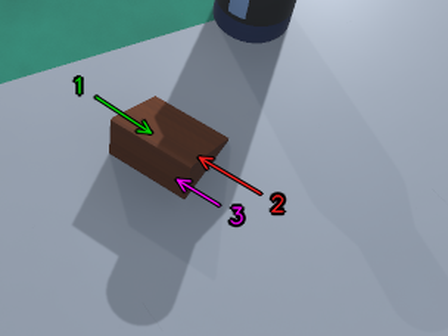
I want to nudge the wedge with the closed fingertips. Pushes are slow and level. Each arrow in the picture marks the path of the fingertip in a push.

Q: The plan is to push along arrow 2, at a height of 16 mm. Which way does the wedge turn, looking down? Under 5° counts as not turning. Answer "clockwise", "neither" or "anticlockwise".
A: neither
